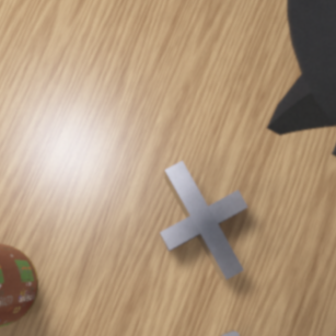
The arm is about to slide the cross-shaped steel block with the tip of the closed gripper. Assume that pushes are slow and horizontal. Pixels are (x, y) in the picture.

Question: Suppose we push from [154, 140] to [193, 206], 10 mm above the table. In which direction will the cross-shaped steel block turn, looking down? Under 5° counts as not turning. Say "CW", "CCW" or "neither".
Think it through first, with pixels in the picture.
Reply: In the picture, it goes mostly down.
The center of mass is at [202, 221].
The push's line passes through the center of mass.
Pushing down, through the center of mass, slides it with almost no turn.
Answer: neither
